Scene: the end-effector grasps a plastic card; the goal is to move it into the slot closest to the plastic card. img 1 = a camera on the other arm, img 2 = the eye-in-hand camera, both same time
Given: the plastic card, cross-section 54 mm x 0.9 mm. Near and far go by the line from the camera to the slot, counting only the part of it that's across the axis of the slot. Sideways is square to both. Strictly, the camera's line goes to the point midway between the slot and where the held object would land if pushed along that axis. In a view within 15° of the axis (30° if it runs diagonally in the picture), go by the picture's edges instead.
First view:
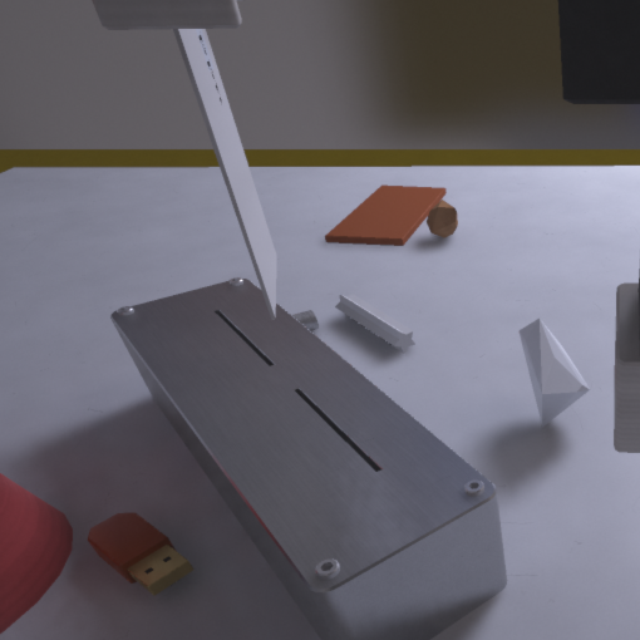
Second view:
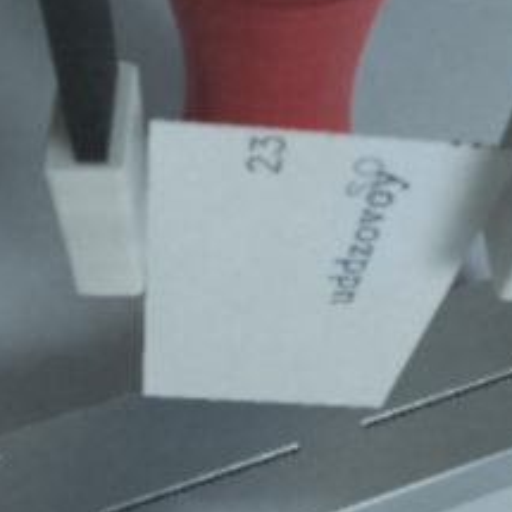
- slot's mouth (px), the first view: (334, 426)
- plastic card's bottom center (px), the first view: (274, 284)
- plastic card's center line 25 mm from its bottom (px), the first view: (243, 187)
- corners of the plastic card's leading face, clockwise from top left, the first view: (273, 258), (277, 257), (275, 317), (271, 317)
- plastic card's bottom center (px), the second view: (263, 399)
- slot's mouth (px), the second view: (202, 481)
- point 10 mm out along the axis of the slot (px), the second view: (202, 467)
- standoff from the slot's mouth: 40.0 mm
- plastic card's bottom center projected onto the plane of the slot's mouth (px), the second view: (256, 465)
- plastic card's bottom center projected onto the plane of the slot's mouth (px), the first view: (314, 404)
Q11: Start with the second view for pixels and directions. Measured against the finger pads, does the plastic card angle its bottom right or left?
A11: left
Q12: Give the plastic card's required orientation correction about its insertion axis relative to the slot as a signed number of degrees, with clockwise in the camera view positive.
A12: -21°
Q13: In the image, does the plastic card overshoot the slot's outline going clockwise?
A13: Yes.
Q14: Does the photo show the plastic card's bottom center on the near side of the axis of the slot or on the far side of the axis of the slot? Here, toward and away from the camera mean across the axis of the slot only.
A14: far side
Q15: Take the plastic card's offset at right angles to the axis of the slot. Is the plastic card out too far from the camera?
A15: Yes
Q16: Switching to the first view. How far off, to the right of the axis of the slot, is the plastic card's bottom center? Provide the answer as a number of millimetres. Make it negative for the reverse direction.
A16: -3.4
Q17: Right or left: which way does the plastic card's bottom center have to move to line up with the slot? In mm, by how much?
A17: 3.4 mm right
